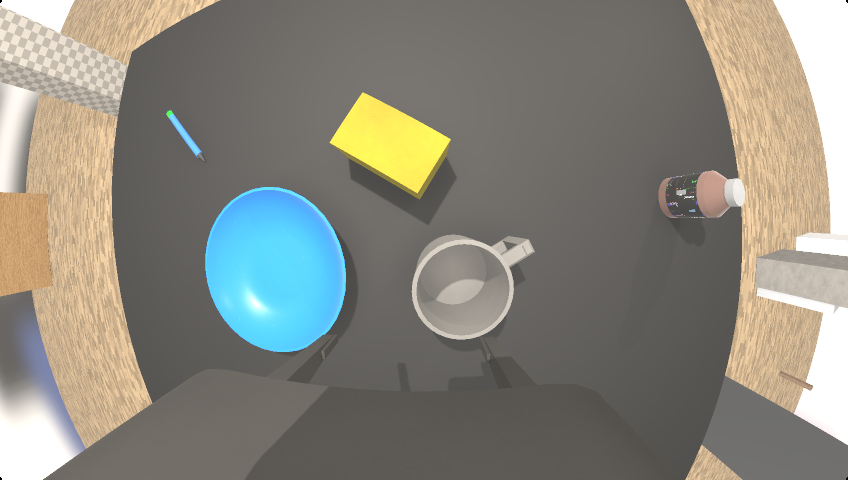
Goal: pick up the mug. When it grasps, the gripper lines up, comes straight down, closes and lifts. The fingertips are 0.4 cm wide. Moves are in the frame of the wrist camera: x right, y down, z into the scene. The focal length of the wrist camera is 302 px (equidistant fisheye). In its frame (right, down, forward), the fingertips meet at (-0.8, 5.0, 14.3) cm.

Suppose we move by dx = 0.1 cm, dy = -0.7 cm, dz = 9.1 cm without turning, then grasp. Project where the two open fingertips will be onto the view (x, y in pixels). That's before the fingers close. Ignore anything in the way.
(369, 294) and (459, 294)

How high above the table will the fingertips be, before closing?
8.8 cm

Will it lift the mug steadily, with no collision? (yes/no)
yes

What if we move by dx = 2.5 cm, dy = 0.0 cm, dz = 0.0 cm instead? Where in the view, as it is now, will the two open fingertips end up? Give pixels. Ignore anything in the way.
(386, 340) and (526, 337)

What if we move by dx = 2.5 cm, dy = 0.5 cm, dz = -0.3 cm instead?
(386, 352) and (527, 349)

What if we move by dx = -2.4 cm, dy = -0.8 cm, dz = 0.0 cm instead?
(294, 320) and (431, 325)
